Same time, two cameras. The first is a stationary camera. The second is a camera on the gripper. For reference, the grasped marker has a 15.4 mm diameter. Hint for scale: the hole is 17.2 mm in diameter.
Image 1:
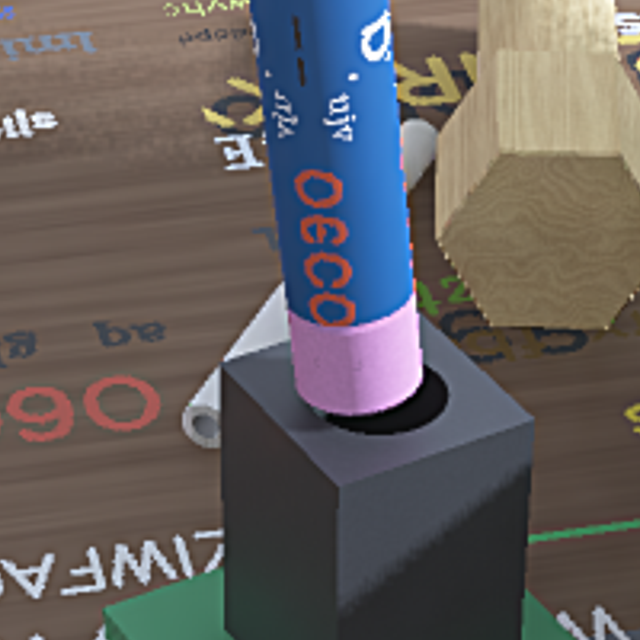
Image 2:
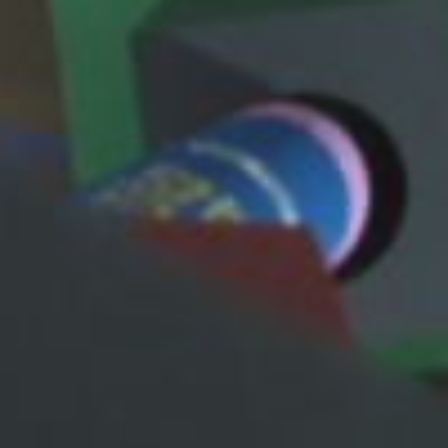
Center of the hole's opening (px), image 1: (378, 393)
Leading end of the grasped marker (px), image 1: (359, 384)
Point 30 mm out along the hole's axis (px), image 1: (382, 179)
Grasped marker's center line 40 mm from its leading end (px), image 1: (327, 88)
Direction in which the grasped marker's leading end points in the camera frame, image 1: [0.09, 0.76, 0.64]
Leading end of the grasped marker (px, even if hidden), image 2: (279, 192)
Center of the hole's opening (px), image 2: (309, 191)
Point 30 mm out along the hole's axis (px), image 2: (293, 252)
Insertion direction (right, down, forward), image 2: [-0.01, -0.01, 1.00]
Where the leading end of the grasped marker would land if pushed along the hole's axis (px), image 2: (280, 189)
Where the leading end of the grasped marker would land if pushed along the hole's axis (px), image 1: (359, 397)
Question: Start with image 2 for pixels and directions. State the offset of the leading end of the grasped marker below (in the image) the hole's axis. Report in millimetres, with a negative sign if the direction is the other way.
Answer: -0.2
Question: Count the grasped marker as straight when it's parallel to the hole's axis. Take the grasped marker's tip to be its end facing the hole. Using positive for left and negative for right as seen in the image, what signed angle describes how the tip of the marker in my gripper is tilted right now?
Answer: -5°
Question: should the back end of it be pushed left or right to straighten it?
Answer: right
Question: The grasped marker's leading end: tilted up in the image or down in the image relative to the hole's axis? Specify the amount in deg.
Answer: Down, 4 degrees
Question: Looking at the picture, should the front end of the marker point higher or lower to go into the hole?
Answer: higher
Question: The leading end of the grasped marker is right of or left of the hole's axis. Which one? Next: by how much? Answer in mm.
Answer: Left, 2.4 mm
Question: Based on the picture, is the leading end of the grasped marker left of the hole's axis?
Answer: Yes
